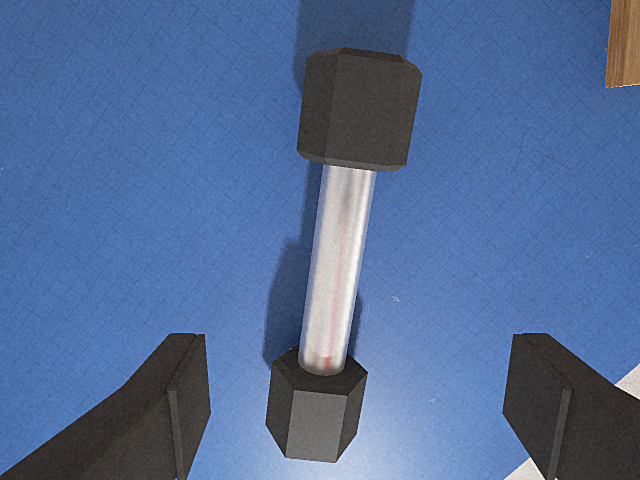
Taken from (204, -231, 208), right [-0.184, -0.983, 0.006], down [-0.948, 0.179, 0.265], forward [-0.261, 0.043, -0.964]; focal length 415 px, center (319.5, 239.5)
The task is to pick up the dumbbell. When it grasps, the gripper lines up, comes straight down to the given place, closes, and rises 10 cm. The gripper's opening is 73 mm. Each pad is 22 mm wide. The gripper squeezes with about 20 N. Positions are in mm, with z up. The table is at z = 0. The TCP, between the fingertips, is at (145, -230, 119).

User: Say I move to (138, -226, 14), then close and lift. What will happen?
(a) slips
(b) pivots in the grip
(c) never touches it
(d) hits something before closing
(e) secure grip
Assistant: e
